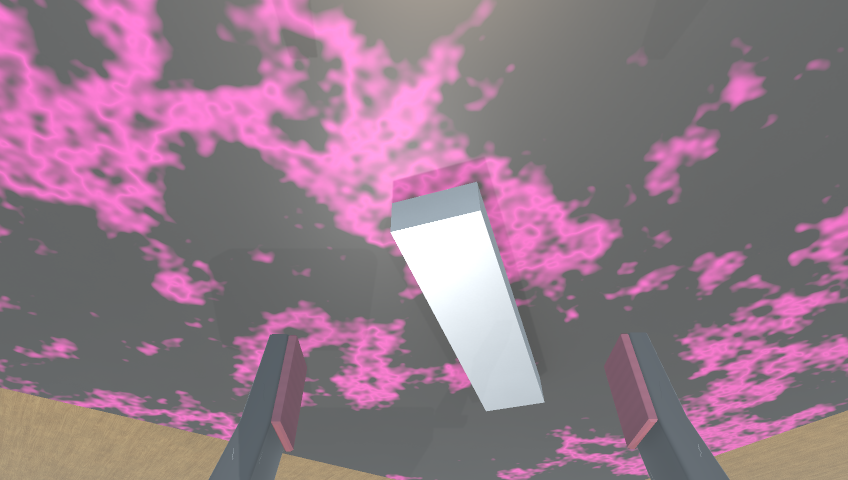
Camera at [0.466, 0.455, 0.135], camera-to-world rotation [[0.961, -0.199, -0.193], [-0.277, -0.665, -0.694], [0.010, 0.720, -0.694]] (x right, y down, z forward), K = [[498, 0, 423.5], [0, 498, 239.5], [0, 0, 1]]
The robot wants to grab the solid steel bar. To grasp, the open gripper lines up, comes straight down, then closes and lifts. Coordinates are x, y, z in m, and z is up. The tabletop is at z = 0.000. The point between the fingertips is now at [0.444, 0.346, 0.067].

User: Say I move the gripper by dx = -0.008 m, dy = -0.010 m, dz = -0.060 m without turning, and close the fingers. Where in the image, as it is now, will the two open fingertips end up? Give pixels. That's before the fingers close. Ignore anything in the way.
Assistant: [321, 221] and [543, 220]

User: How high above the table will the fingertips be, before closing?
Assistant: 0.007 m

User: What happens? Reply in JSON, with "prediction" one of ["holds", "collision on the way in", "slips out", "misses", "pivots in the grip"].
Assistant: {"prediction": "pivots in the grip"}
